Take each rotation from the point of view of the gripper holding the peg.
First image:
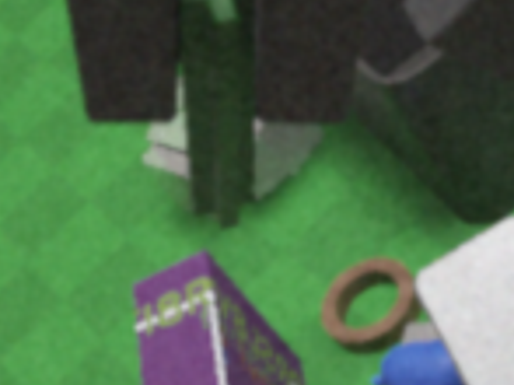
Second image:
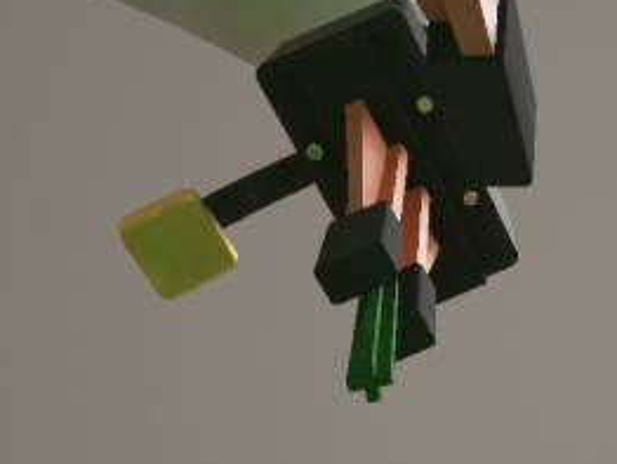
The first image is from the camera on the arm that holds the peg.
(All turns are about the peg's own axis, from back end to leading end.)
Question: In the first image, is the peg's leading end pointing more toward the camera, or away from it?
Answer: away

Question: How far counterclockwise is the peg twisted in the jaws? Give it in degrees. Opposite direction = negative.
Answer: 16
